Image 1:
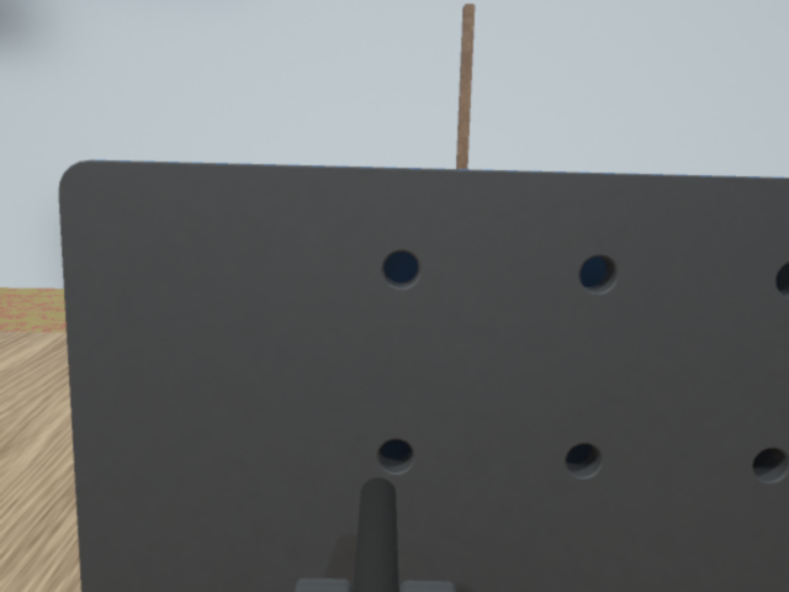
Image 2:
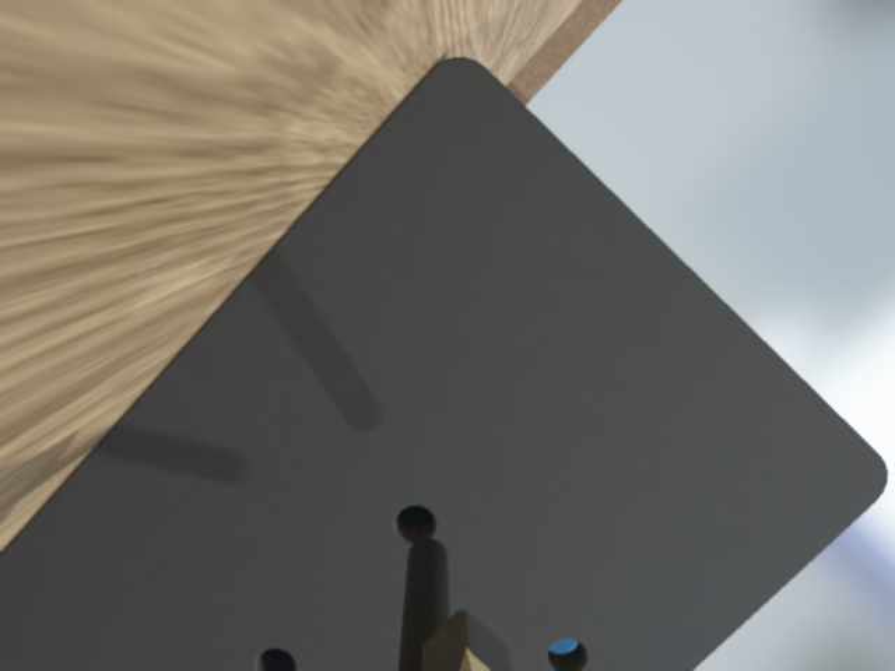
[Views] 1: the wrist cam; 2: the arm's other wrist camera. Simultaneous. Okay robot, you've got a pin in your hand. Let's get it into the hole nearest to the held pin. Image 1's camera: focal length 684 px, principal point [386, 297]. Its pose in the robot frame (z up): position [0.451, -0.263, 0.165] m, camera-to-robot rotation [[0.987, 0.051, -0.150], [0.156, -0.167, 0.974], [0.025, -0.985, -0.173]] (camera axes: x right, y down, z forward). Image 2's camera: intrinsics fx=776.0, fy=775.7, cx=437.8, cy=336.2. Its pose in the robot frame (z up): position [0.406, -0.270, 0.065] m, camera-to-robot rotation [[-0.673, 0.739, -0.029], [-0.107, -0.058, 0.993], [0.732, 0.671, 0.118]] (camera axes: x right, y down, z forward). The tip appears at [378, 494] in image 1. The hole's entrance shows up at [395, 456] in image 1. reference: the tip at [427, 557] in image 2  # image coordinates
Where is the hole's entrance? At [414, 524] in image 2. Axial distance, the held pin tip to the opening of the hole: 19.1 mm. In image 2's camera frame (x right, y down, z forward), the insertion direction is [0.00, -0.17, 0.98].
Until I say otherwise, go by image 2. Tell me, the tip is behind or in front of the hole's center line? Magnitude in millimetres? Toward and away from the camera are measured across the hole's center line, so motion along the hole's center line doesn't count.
in front, 2.6 mm
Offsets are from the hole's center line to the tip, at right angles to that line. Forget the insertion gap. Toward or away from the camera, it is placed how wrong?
Too much toward the camera
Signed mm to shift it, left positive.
2.7 mm
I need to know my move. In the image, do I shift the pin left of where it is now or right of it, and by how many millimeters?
Left of it, 2.7 mm
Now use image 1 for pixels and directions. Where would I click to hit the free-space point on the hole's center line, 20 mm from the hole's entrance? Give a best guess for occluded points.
[397, 498]
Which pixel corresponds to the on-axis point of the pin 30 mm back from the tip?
[376, 585]
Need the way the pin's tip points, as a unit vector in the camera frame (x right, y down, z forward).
[0.00, -0.17, 0.98]
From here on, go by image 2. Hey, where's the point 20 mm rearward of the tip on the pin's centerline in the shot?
[426, 619]
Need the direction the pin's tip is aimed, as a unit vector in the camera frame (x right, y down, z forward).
[0.00, -0.17, 0.98]
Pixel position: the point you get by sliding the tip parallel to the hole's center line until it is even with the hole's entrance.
[429, 512]
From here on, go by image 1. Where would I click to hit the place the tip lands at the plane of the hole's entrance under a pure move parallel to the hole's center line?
[379, 454]
